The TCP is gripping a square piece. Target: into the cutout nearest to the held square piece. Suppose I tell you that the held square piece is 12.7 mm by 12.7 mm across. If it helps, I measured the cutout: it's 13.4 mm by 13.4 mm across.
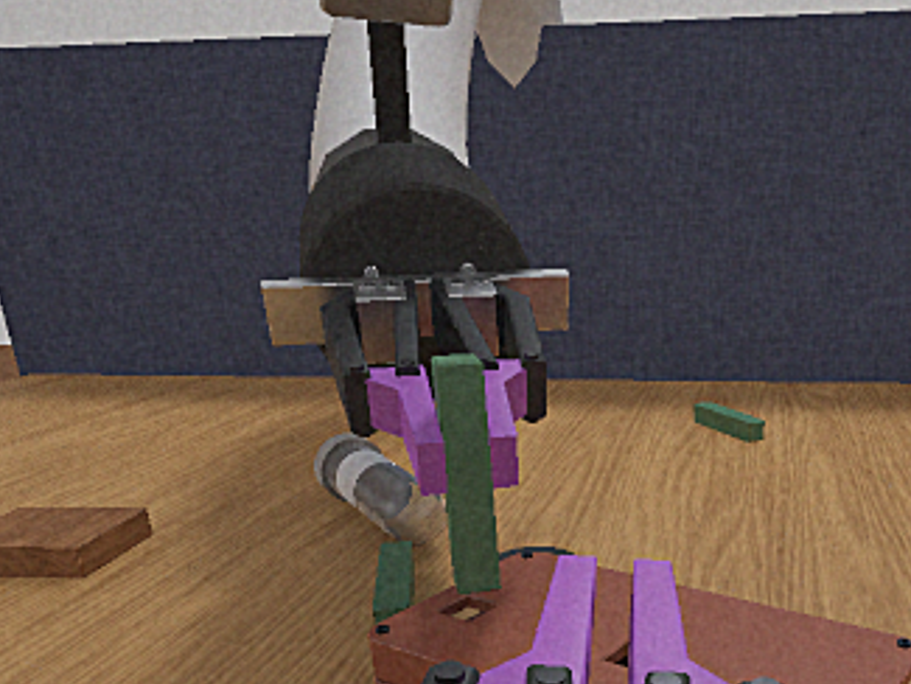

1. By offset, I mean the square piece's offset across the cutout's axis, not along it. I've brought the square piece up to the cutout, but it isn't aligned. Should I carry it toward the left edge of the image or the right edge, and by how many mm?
The left edge, 3.2 mm
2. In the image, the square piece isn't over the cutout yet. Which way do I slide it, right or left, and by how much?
Left, 3.2 mm
